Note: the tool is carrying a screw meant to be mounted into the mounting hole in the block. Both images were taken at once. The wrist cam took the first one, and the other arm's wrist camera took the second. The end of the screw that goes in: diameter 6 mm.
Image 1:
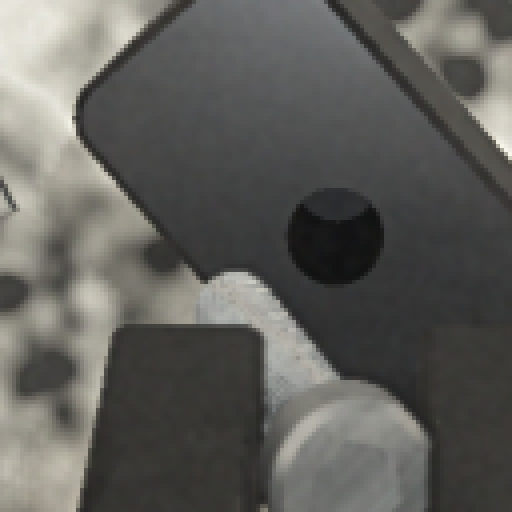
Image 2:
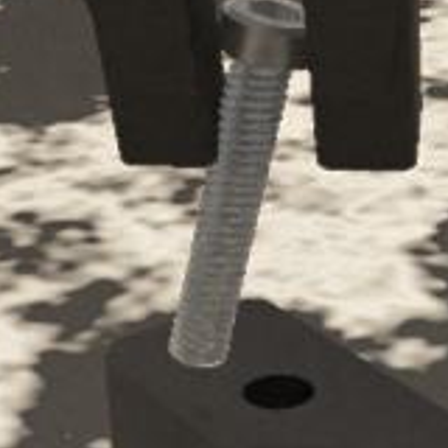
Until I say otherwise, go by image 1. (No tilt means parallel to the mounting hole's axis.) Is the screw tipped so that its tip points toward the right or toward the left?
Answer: Its tip points toward the left.
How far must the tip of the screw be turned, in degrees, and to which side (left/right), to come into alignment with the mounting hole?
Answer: 14 degrees, right
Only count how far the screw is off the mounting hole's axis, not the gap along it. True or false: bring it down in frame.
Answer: False
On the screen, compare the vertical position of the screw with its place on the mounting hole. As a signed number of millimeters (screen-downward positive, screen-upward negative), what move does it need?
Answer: -4.0 mm
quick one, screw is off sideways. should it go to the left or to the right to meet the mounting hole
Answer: to the right
